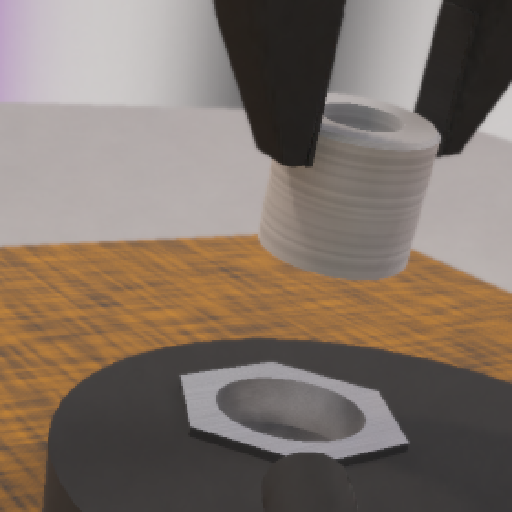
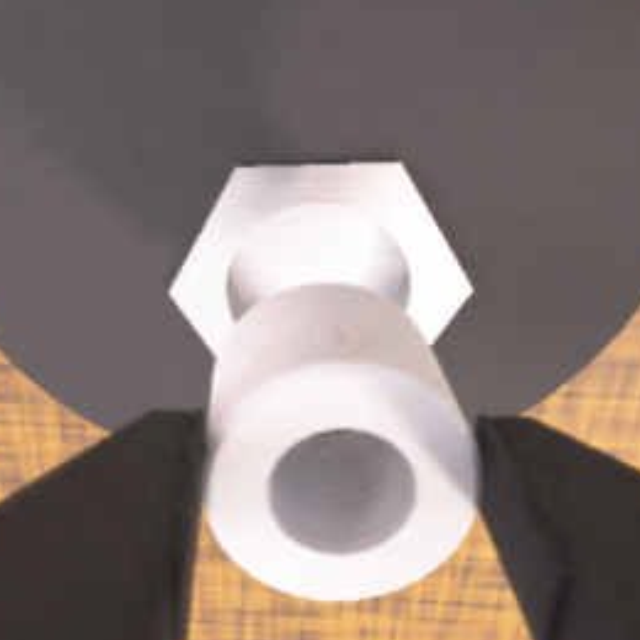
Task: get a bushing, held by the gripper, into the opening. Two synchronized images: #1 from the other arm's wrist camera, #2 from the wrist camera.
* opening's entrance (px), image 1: (290, 407)
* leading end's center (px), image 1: (332, 246)
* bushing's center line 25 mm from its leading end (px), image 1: (360, 123)
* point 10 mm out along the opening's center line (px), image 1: (298, 365)
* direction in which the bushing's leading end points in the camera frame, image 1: [-0.15, 0.83, 0.54]
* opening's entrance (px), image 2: (317, 291)
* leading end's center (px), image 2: (323, 386)
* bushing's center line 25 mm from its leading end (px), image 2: (340, 487)
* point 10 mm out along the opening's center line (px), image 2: (318, 318)
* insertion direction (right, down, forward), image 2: [0.09, -0.50, 0.86]
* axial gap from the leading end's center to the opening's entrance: 37.6 mm
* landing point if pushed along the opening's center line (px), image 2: (320, 269)
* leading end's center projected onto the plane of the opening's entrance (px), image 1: (301, 416)
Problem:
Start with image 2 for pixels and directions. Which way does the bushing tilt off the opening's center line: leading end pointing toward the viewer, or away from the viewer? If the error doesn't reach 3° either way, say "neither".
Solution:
away
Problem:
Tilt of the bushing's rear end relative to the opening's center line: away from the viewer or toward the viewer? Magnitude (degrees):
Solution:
toward, 6.6°
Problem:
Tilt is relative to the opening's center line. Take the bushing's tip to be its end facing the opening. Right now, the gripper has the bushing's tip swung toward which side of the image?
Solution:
Left
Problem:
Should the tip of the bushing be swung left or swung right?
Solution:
It should be swung right.
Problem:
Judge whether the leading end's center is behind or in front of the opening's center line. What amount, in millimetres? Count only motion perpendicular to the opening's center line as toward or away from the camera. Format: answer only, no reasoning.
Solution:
in front, 4.3 mm
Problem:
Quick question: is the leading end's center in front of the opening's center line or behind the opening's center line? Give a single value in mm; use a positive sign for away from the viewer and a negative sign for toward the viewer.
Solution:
-4.3
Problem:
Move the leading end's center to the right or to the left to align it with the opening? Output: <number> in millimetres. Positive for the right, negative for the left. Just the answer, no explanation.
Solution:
-0.6
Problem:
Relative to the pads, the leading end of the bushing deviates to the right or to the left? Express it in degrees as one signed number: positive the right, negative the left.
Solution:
0.0
